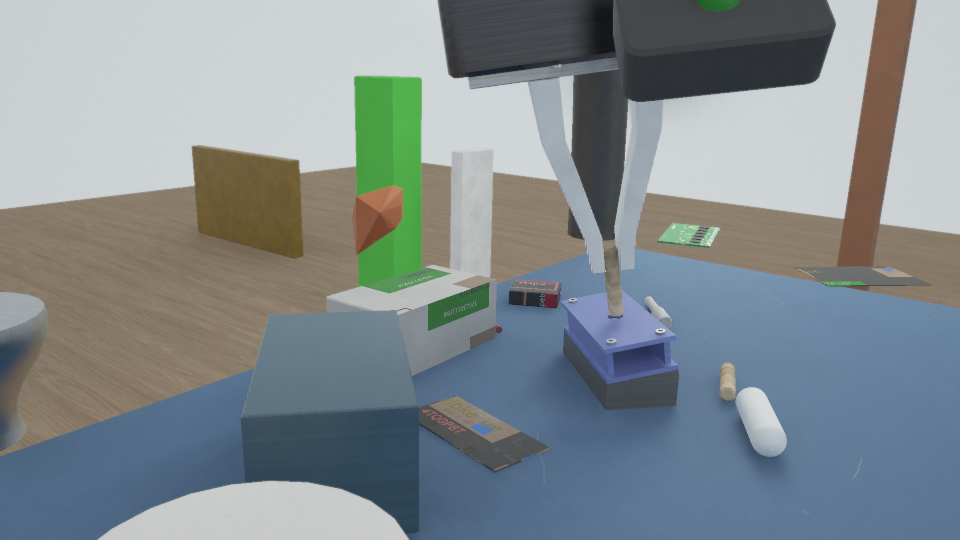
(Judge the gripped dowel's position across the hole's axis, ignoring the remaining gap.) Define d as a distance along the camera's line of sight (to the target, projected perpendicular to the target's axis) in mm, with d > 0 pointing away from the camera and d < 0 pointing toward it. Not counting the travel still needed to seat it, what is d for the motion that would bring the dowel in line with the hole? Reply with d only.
5.0
